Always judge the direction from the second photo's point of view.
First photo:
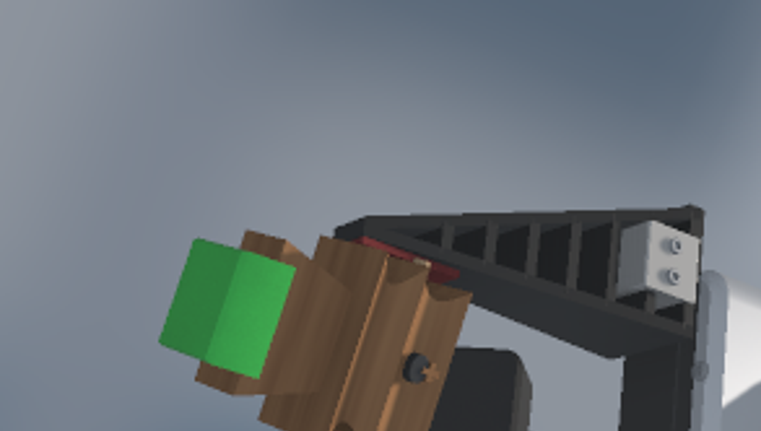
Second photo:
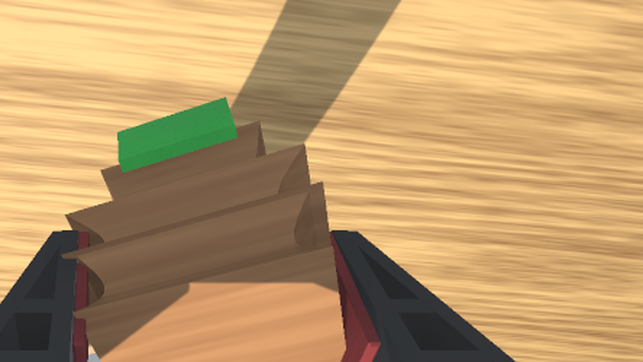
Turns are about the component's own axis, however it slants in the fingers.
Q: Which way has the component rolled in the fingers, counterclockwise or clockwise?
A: counterclockwise
